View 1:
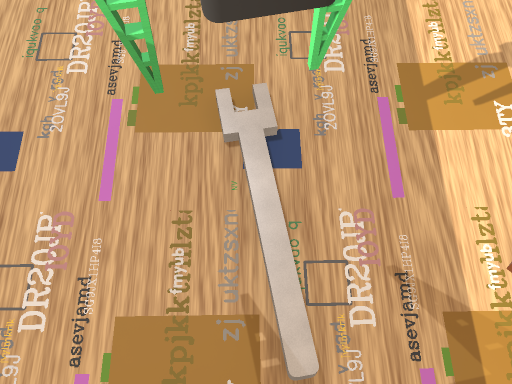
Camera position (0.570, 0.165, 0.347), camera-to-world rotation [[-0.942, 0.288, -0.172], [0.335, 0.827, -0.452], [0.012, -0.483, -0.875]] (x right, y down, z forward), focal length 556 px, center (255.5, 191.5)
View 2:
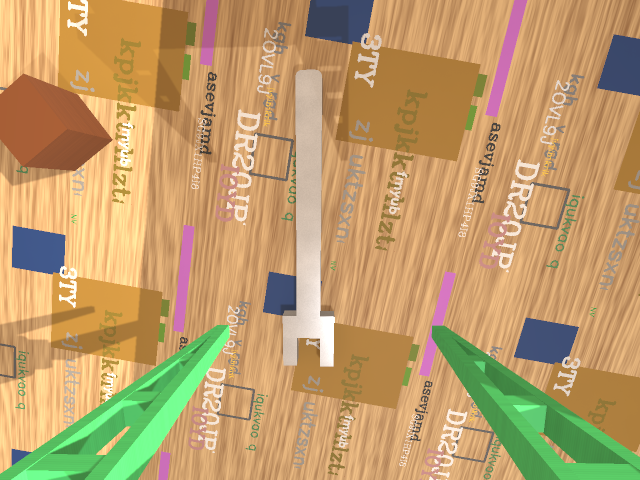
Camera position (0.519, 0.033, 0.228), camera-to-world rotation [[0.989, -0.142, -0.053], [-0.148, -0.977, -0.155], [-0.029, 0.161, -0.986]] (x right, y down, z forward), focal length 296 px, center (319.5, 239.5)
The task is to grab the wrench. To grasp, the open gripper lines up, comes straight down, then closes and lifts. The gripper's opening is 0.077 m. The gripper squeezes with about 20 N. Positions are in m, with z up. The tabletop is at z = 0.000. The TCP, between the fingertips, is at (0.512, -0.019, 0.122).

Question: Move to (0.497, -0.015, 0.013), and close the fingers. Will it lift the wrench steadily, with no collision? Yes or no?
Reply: No

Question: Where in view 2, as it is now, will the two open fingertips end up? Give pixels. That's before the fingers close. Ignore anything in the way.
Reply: (257, 261) and (361, 260)
